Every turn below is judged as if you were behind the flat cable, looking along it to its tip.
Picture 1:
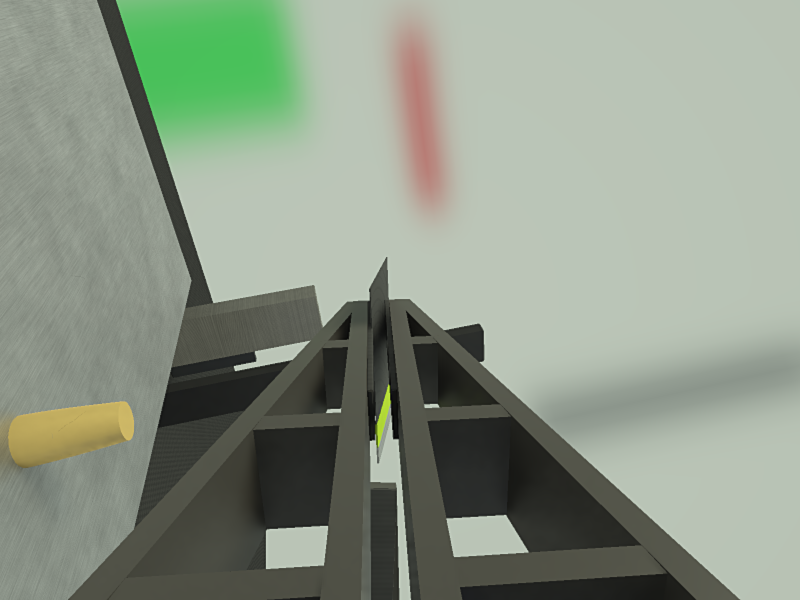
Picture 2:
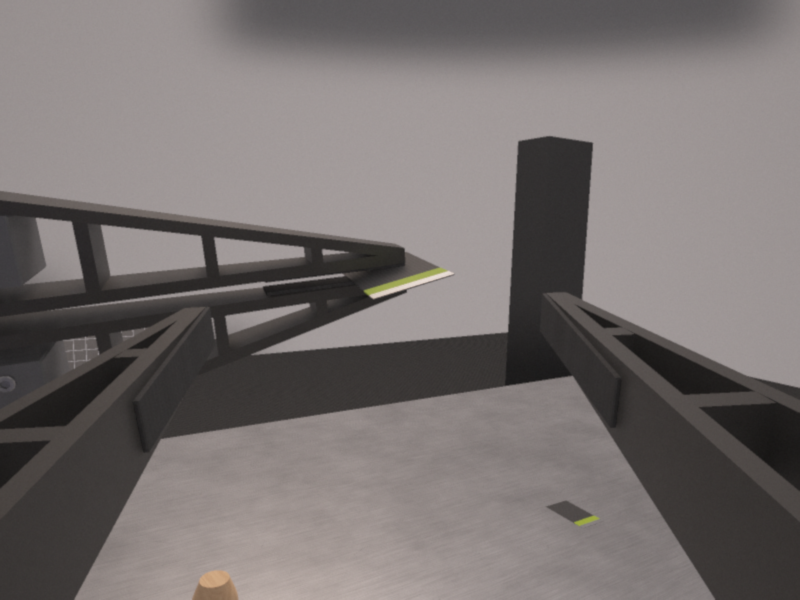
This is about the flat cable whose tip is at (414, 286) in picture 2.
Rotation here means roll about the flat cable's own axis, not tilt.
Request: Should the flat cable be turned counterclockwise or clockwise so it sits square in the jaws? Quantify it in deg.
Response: Counterclockwise, 10 degrees

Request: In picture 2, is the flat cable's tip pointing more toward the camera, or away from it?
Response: Toward

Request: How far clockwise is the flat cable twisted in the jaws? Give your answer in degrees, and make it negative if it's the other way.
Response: 10
